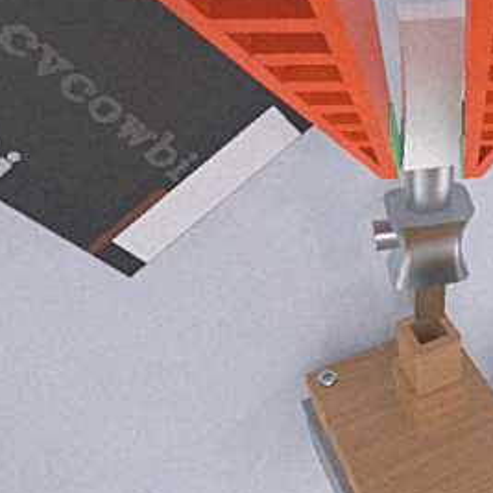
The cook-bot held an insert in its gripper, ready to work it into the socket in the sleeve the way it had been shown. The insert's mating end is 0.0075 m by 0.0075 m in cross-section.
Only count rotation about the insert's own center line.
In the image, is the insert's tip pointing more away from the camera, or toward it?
Away
